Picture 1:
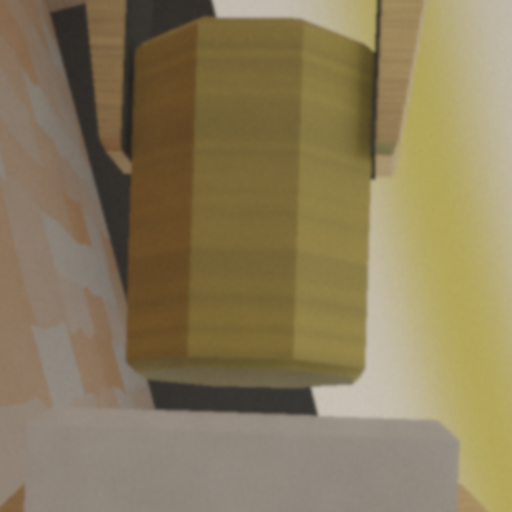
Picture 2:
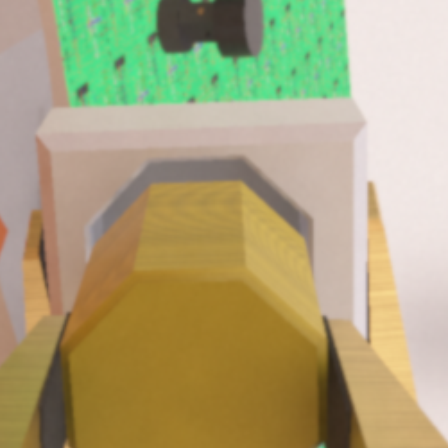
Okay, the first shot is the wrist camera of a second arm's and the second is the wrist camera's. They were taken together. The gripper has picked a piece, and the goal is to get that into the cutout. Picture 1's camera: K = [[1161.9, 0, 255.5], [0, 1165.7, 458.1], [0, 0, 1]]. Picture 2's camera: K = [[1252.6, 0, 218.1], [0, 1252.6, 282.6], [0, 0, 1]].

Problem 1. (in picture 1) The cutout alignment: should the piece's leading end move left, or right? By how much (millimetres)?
0 mm

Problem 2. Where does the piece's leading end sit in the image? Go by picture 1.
[247, 378]

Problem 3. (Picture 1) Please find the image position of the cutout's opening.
[245, 421]

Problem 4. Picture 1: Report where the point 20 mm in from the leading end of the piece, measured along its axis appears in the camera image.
[251, 231]

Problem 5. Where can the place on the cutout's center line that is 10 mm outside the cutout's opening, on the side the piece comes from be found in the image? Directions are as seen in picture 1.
[248, 347]

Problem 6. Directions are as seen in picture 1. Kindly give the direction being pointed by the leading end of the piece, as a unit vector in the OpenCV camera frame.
[-0.03, 1.00, -0.01]

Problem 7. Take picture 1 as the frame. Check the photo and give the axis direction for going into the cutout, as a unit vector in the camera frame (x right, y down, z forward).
[-0.04, 1.00, -0.01]

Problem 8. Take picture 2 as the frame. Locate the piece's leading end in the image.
[200, 281]

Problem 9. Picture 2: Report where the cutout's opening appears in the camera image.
[200, 267]

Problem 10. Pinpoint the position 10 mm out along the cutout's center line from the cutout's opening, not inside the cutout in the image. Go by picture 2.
[199, 288]

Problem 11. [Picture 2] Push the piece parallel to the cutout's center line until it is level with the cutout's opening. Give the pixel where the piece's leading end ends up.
[200, 269]

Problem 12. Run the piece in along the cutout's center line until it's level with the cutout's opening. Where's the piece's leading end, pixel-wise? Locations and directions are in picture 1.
[245, 421]
